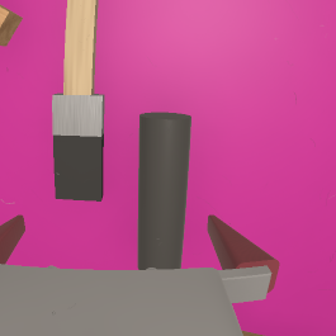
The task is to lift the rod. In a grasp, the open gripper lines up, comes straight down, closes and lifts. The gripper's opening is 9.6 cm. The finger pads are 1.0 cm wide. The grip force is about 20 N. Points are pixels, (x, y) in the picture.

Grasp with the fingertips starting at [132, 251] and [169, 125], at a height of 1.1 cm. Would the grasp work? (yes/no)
no
